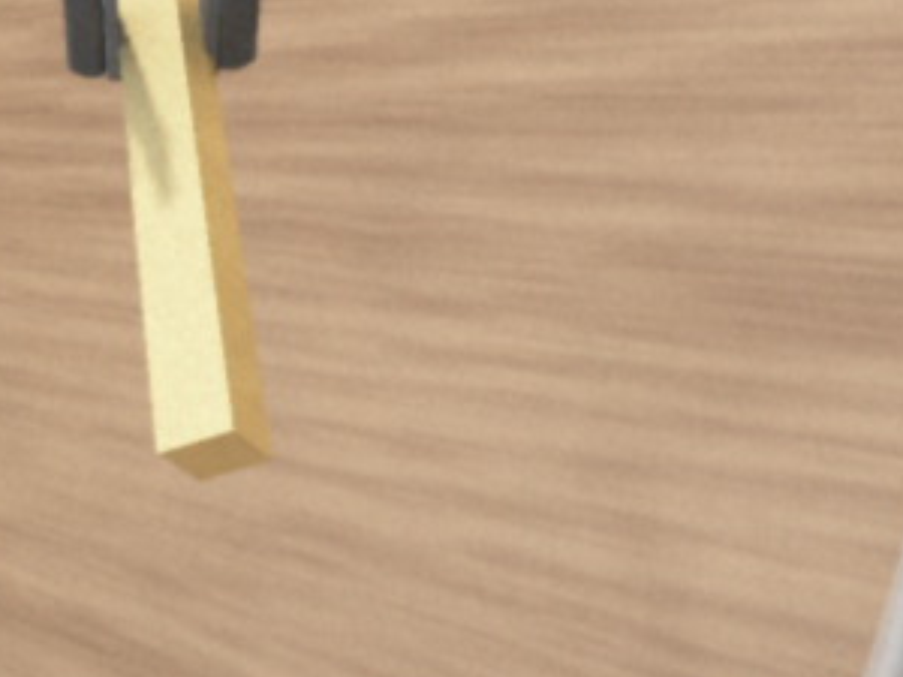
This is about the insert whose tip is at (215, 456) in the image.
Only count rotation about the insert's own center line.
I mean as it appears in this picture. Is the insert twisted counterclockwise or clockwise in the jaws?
Counterclockwise
